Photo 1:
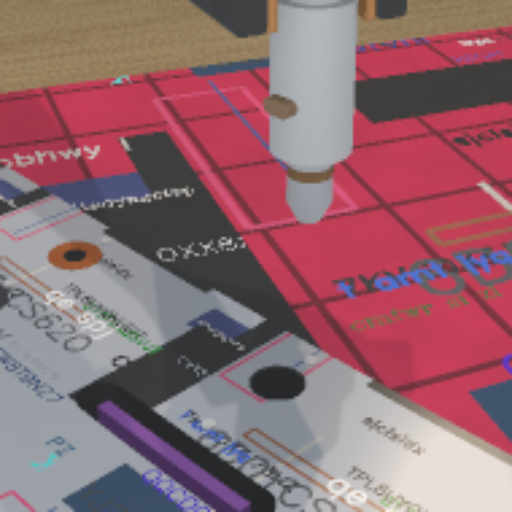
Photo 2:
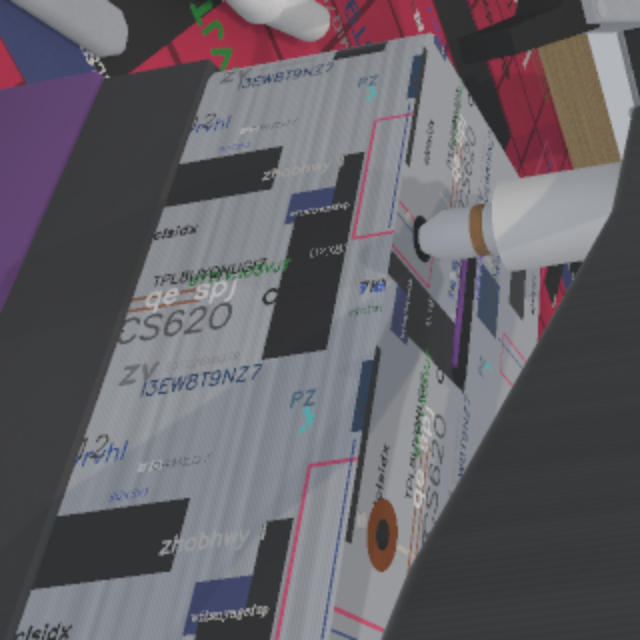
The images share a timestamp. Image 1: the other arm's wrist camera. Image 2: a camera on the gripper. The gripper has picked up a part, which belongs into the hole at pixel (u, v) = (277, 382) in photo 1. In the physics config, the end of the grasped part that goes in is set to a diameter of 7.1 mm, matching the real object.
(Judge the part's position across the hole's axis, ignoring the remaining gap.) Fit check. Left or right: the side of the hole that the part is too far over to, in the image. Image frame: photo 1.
Right

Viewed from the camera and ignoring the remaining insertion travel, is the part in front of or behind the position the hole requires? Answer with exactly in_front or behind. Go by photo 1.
behind

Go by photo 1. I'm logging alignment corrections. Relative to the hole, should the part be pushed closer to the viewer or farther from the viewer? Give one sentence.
It should be pushed closer to the viewer.

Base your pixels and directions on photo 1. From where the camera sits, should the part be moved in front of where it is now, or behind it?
in front
